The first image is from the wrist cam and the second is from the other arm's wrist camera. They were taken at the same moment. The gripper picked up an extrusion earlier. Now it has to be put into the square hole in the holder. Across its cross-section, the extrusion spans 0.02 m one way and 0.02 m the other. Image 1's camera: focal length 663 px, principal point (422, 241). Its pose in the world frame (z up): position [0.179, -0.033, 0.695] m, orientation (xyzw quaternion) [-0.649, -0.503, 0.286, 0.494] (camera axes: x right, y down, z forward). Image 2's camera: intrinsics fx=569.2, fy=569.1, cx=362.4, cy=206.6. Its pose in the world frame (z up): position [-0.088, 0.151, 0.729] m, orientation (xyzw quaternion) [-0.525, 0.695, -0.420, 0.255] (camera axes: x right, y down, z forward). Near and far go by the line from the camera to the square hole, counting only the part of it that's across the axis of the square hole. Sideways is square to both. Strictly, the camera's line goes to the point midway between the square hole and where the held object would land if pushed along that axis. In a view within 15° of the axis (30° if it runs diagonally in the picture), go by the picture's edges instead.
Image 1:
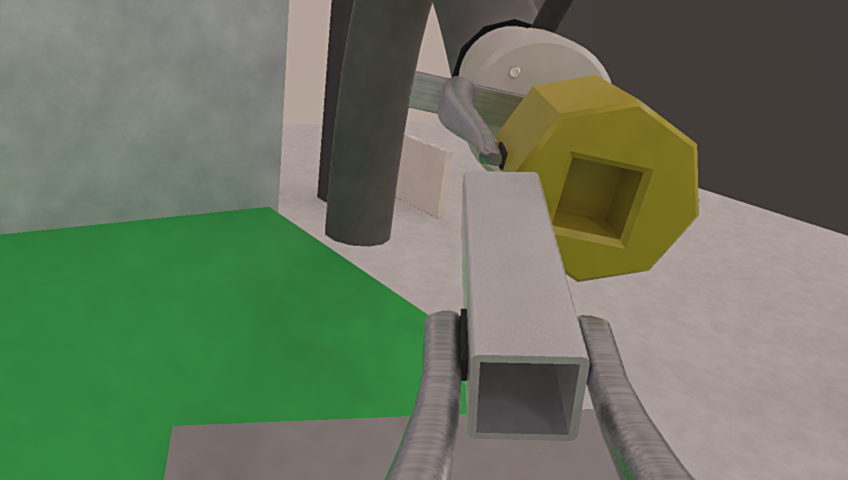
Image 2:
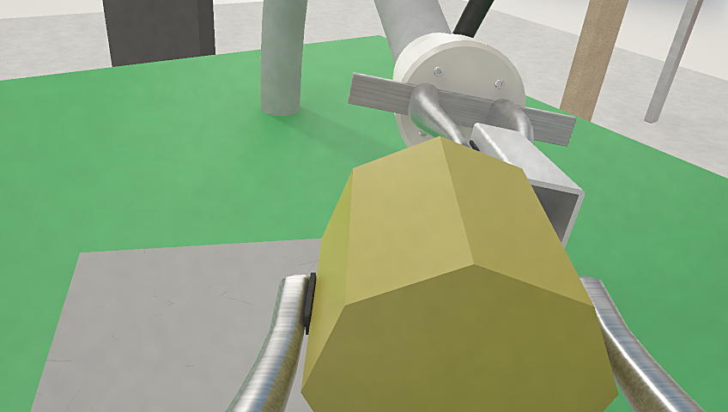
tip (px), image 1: (499, 205)
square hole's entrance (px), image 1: (598, 201)
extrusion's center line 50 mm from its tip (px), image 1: (514, 319)
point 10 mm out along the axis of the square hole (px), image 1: (606, 212)
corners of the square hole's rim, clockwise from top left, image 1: (573, 158), (645, 174), (621, 242), (552, 227)
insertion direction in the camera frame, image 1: [0.00, -0.37, 0.93]
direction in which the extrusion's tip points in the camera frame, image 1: [0.03, -0.51, 0.86]
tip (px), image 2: (542, 215)
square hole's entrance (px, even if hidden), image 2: (440, 241)
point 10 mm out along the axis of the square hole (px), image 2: (436, 222)
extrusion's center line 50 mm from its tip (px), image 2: (503, 166)
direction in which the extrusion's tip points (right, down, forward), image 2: [-0.01, 0.35, -0.94]
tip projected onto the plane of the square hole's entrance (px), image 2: (559, 249)
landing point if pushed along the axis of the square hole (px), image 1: (492, 186)
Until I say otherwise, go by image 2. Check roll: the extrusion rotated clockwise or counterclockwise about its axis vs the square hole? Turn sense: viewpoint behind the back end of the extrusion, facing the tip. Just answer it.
counterclockwise
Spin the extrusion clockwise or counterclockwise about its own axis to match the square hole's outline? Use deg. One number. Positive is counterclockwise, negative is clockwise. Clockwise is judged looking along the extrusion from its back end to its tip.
-12.2
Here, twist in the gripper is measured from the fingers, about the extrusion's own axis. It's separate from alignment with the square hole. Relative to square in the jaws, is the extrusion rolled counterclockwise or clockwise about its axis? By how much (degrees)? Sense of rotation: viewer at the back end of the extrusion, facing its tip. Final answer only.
counterclockwise, 1.0°
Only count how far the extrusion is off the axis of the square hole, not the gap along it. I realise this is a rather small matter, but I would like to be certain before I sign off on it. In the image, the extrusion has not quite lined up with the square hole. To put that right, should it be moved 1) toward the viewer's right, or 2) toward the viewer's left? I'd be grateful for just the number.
2
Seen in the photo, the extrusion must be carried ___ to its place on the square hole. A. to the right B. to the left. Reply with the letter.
B
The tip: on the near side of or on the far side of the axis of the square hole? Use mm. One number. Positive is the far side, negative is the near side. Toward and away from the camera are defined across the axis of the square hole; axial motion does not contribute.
14
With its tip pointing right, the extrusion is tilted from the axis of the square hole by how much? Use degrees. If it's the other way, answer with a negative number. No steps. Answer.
3.7
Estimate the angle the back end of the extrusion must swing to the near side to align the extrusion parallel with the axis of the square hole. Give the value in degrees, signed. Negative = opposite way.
8.6
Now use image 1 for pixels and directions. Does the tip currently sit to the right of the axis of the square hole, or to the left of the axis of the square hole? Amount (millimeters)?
left, 25 mm
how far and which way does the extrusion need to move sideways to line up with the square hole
25 mm right
